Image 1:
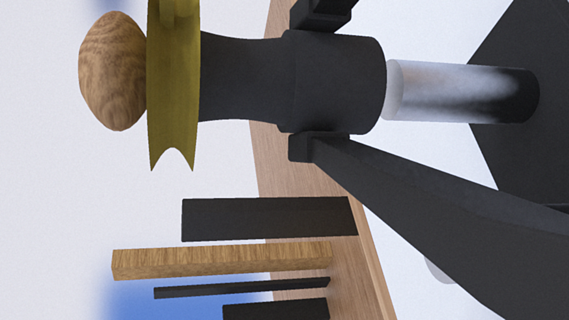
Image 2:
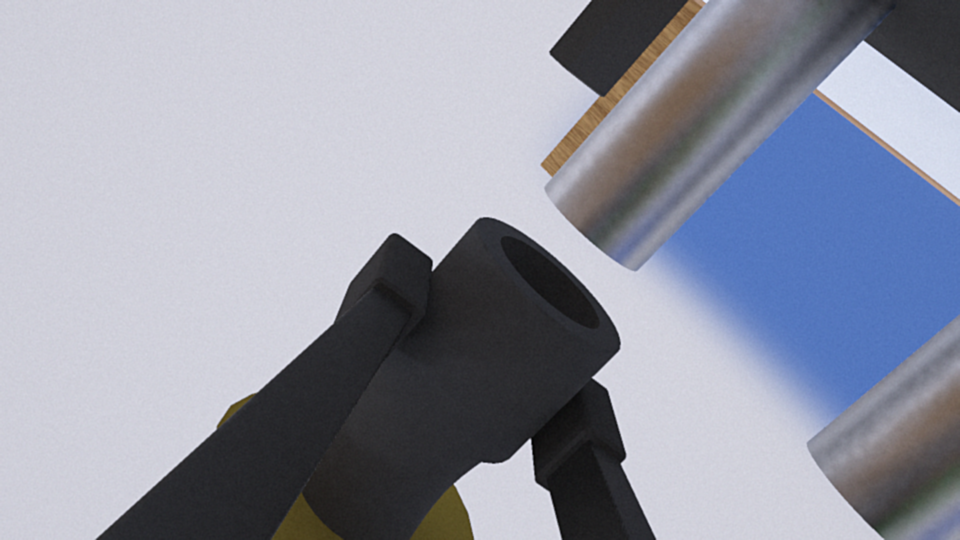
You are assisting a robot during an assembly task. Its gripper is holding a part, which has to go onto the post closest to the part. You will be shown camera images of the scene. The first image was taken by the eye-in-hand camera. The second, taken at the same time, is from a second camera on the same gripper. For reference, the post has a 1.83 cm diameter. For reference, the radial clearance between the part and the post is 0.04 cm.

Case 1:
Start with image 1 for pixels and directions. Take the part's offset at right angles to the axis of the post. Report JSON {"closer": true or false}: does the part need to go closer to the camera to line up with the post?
{"closer": false}

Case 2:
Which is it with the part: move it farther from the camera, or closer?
Move it farther from the camera, 3.2 mm.

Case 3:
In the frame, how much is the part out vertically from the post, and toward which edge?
0.6 mm, toward the top edge

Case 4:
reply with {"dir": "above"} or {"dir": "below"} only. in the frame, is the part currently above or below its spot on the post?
{"dir": "above"}
